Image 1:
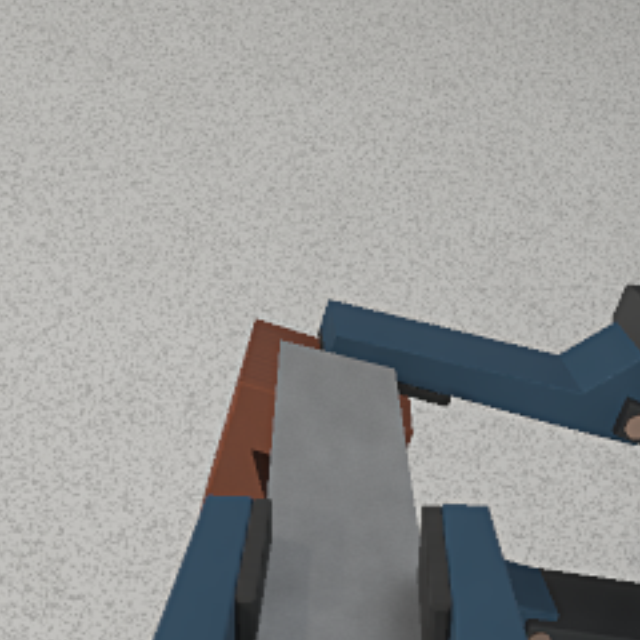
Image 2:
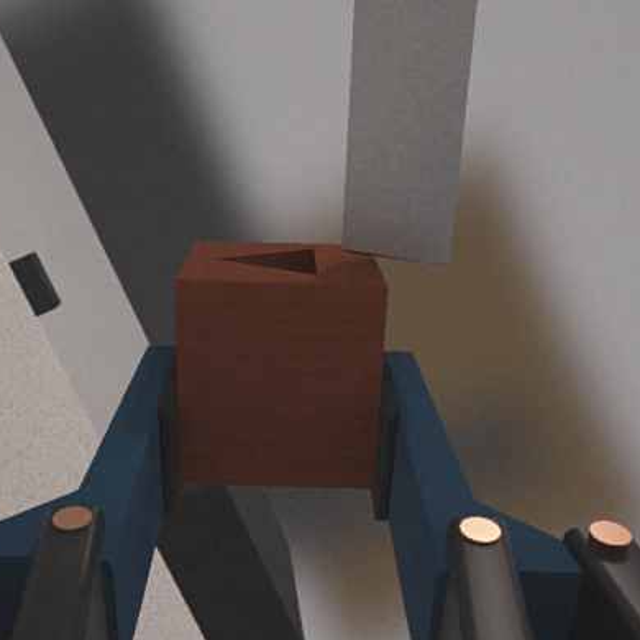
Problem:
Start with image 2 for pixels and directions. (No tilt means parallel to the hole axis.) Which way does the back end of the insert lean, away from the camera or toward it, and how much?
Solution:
Toward the camera, 2 degrees.
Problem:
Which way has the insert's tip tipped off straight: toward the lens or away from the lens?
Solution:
Away from the lens, by 2°.
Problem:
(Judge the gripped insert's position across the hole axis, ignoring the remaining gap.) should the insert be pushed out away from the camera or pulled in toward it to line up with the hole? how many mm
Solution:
pulled in toward the camera, 3 mm
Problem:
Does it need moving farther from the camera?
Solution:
No.
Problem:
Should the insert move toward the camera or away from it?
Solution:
toward
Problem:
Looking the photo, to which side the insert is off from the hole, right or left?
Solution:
Right
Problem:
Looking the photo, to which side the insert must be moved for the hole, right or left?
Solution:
Left
